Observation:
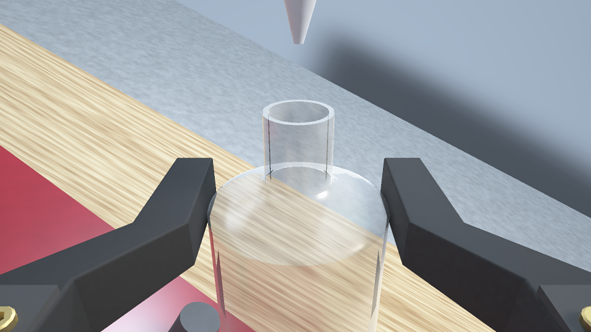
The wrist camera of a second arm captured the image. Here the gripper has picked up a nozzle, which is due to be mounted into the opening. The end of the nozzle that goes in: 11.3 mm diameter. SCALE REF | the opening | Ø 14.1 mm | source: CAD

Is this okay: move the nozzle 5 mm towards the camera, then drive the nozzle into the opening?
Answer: Yes. It's already straight, so go ahead.
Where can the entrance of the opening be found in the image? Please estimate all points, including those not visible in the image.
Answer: [298, 111]
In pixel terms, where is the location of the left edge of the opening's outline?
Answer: [267, 111]
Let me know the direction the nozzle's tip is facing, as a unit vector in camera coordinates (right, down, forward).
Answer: [-0.03, 0.89, 0.46]
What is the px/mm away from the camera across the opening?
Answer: 1.5
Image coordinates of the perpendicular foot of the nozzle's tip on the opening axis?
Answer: [298, 48]
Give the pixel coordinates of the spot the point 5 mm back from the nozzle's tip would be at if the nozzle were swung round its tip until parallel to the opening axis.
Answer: [298, 20]
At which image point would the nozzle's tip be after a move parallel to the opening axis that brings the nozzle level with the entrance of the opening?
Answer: [298, 104]
